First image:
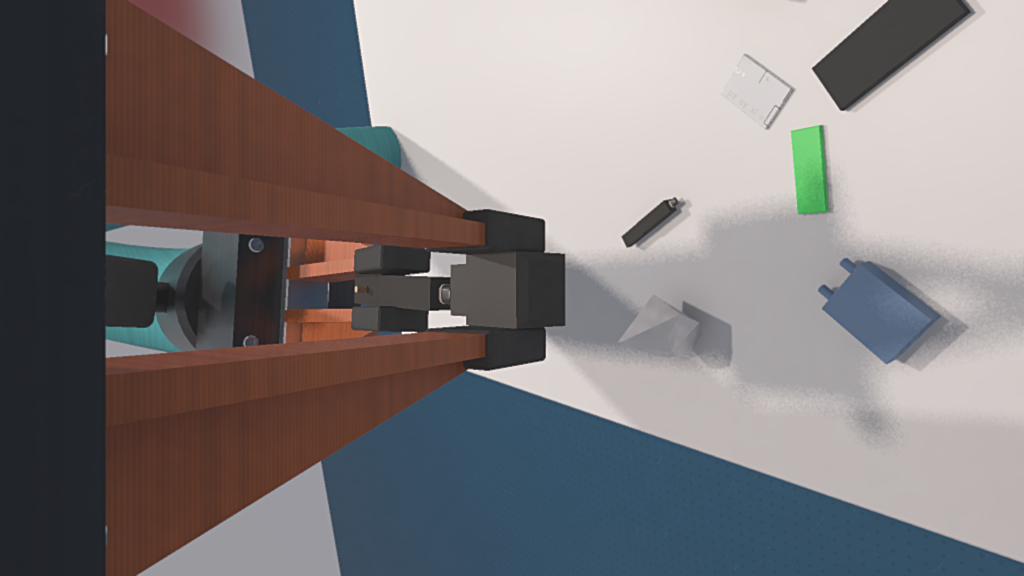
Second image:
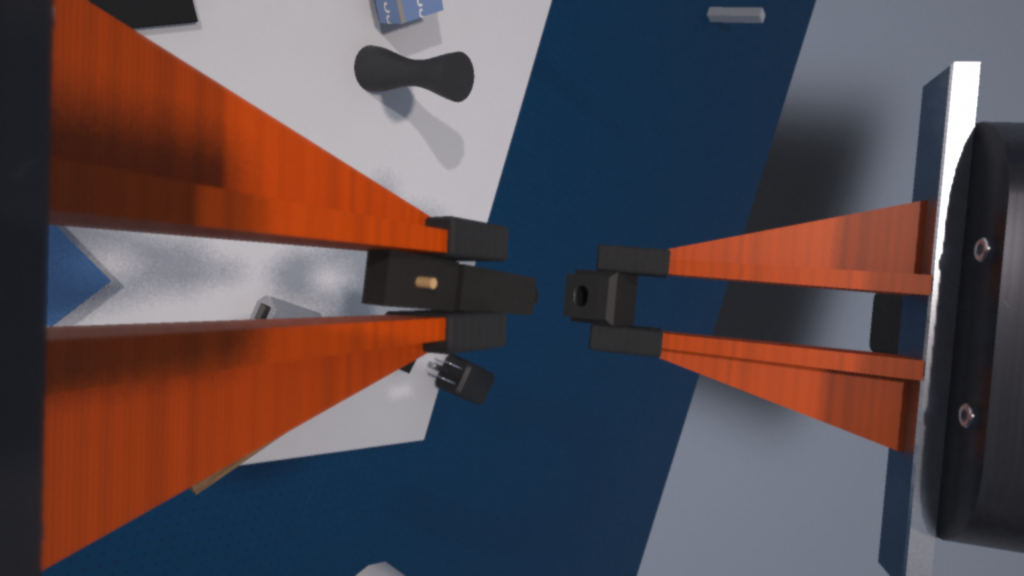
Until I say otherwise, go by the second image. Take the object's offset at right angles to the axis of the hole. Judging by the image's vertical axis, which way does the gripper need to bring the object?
Up
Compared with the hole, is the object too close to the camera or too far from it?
Too far
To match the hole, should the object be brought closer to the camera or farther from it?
Closer
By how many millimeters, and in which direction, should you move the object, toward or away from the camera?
5.7 mm toward the camera
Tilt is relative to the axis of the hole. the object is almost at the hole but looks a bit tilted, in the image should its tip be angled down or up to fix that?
its tip should be angled up.
